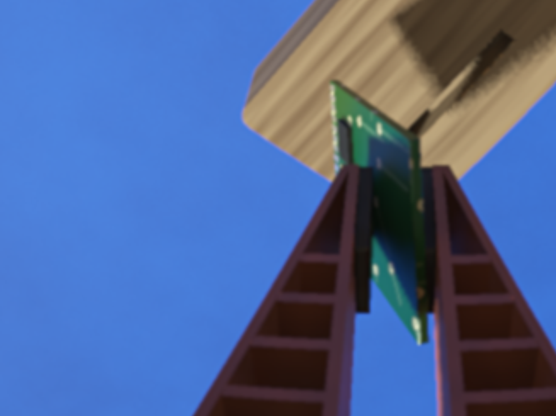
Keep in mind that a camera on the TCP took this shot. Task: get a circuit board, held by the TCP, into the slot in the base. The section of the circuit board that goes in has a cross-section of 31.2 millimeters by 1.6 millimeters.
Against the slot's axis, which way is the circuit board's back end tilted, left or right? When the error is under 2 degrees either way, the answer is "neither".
right
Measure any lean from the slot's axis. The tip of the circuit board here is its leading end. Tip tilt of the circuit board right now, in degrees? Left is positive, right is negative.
+16°
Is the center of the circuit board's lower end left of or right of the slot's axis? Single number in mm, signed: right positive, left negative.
-24.4
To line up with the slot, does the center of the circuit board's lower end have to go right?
yes
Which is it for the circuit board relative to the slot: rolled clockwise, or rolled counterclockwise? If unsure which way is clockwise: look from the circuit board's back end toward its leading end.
counterclockwise
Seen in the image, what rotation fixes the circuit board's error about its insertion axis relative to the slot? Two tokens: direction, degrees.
clockwise 39
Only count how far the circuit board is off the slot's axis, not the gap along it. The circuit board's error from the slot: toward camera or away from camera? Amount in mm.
Away from camera, 4.9 mm.
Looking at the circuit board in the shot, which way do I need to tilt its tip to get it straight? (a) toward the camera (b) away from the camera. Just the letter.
a
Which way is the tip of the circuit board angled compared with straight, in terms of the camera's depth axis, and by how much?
Away from the camera, 18°
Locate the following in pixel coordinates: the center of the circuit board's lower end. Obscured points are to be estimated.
[338, 156]
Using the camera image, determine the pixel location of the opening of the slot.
[455, 91]
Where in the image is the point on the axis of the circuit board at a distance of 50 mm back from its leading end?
[414, 241]
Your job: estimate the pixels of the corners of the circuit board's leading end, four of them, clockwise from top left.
[329, 80], [337, 79], [346, 229], [338, 230]
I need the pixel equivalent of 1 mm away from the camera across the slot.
4.1
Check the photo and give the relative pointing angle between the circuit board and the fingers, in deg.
26 degrees
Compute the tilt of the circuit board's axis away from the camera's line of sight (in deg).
19 degrees
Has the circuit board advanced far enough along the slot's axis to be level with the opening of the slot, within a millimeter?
no
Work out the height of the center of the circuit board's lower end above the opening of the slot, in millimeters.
15.2 mm
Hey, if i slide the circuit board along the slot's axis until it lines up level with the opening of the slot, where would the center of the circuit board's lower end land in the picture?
[340, 117]
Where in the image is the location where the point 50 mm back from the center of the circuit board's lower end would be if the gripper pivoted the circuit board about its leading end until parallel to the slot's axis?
[326, 340]
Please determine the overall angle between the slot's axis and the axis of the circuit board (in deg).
24 degrees
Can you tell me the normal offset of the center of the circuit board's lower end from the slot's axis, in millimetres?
24.9 mm
